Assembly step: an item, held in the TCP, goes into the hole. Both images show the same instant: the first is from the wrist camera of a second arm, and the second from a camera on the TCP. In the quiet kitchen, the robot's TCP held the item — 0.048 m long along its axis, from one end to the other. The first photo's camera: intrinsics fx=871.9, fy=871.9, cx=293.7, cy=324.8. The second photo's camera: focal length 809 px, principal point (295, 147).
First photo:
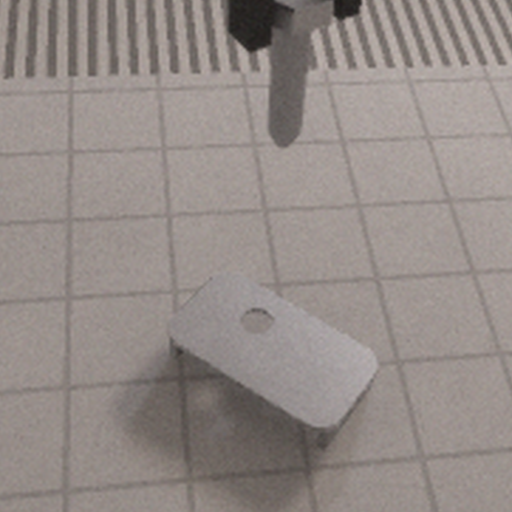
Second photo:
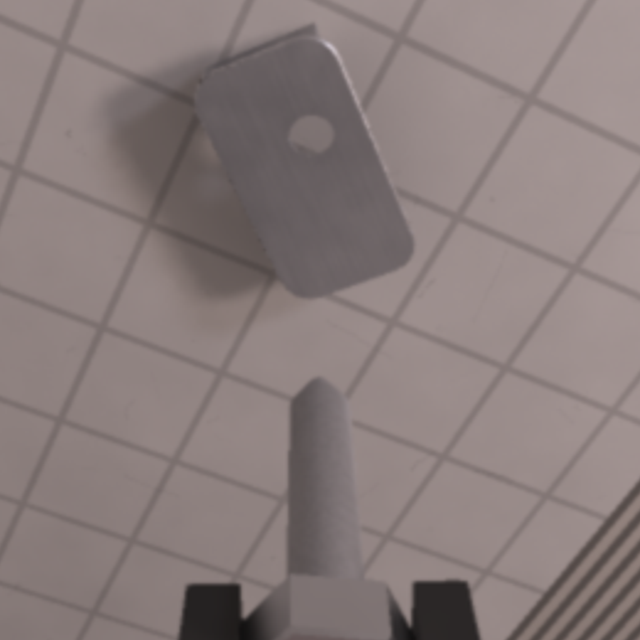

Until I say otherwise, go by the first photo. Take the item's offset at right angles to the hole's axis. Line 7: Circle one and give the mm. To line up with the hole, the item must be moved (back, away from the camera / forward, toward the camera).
Back, away from the camera, 5.5 mm
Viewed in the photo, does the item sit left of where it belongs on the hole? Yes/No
No
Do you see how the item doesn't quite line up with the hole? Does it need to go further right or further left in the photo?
It needs to go further left.
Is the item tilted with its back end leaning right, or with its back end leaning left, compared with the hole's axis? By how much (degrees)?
0°
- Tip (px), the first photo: (282, 144)
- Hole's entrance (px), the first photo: (257, 321)
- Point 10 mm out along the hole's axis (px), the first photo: (258, 304)
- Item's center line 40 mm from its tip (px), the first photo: (293, 15)
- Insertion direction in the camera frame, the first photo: [-0.07, 0.59, 0.80]
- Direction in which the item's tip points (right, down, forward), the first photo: [-0.07, 0.59, 0.80]
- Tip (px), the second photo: (318, 386)
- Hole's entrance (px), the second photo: (311, 136)
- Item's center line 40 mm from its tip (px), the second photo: (327, 620)
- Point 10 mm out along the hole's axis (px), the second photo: (312, 151)
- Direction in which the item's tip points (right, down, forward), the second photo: [0.00, -0.39, 0.92]
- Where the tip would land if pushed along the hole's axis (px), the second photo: (311, 160)
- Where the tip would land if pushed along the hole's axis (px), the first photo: (266, 334)
